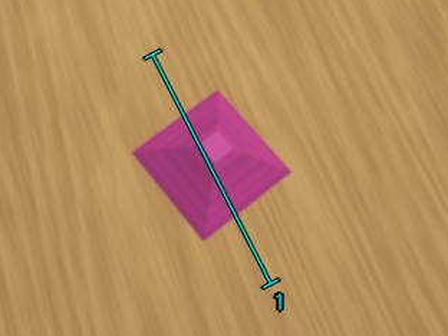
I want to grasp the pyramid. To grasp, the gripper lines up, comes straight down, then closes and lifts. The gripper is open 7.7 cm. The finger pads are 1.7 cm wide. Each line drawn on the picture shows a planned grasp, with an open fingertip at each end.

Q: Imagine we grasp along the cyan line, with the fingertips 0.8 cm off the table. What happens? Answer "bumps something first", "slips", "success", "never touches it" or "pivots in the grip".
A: slips
